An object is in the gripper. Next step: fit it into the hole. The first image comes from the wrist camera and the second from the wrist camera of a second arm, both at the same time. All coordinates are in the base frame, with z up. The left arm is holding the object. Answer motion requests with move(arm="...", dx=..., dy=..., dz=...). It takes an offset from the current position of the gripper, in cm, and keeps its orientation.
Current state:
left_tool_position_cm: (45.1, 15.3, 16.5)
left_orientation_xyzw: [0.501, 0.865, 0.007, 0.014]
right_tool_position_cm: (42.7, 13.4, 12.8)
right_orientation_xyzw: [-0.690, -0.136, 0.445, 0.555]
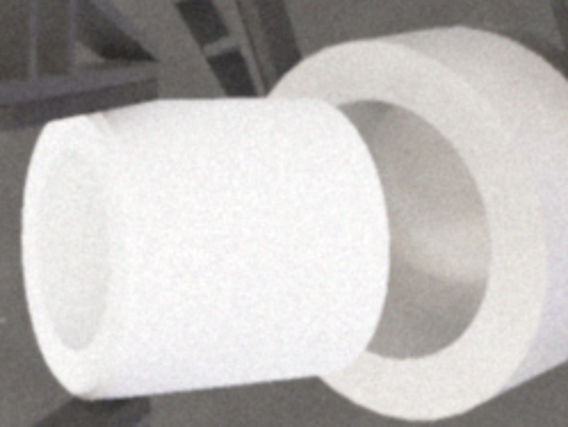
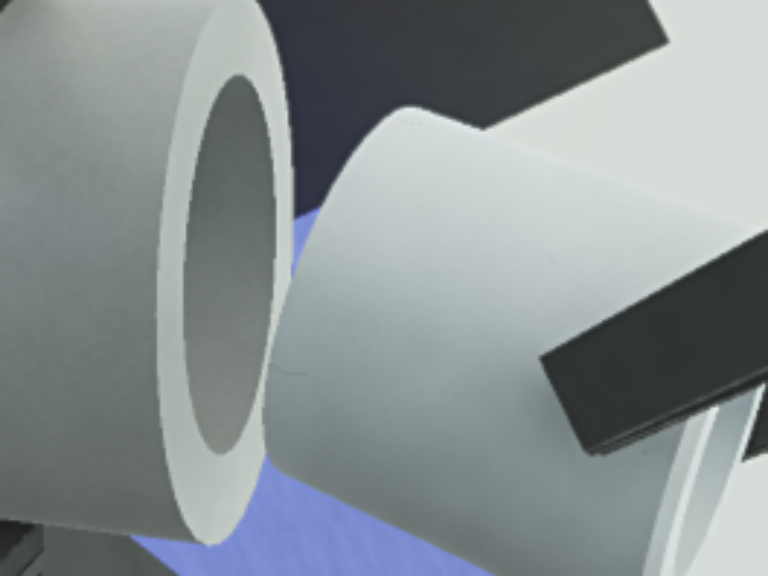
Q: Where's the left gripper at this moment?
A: (45.1, 15.3, 16.5)
